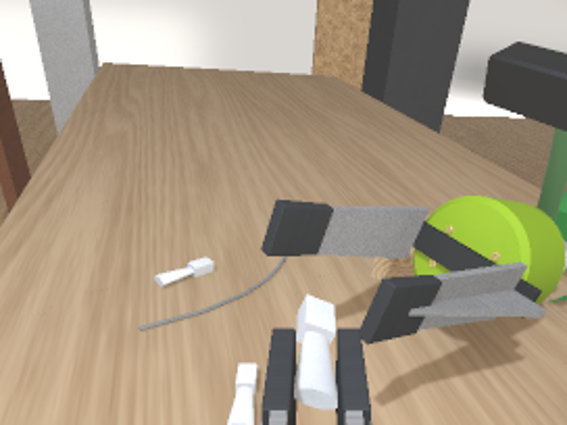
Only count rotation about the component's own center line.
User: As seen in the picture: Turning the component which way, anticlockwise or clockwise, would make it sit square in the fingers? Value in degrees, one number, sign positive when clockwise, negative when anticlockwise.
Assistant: -25
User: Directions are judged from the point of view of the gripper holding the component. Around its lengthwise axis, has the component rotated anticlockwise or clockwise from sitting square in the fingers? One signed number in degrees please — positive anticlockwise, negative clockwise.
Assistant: -25
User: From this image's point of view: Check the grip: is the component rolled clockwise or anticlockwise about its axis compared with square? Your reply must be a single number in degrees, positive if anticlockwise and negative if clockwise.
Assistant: -25
